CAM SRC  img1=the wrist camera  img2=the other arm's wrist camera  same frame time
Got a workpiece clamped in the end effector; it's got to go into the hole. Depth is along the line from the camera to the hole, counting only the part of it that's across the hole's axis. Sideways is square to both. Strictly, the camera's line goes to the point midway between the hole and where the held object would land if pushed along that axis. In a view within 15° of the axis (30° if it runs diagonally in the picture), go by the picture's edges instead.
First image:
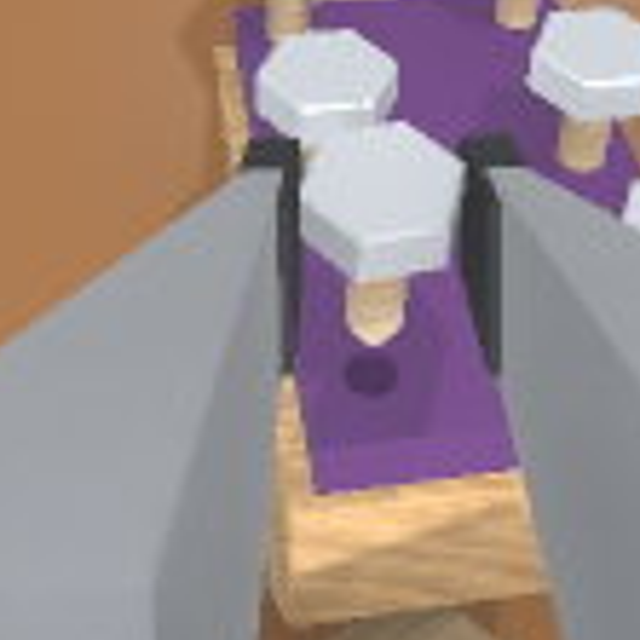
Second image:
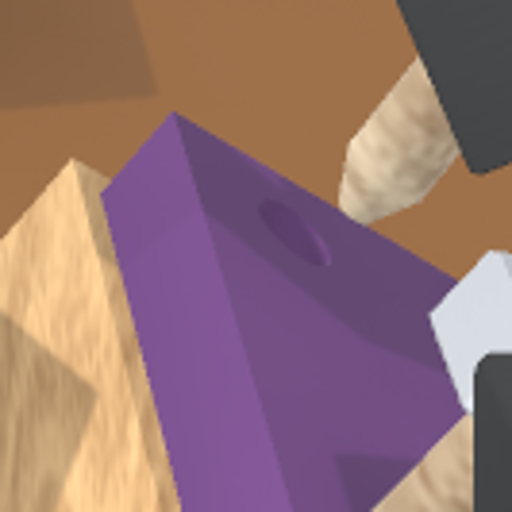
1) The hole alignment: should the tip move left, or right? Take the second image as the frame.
left

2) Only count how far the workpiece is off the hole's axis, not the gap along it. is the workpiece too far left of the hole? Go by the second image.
no

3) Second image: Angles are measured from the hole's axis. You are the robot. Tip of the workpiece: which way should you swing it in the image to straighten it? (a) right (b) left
b

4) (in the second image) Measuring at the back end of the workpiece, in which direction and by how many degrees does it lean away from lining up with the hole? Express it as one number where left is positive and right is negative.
+4°
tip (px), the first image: x=373, y=336
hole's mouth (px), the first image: x=370, y=373
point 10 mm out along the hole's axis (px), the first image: x=373, y=325
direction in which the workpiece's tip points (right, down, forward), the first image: [-0.01, 0.72, 0.69]
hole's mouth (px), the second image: x=294, y=232
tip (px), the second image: x=353, y=212
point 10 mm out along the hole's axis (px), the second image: x=368, y=150
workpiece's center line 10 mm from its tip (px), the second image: x=422, y=125
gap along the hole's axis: 5 mm
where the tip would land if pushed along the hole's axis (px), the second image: x=318, y=250
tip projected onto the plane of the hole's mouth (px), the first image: x=372, y=358

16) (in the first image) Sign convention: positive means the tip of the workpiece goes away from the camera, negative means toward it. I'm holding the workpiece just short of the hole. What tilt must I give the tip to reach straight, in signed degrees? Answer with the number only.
-4

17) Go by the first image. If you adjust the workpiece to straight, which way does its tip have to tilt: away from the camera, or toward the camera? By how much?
Toward the camera, 4 degrees
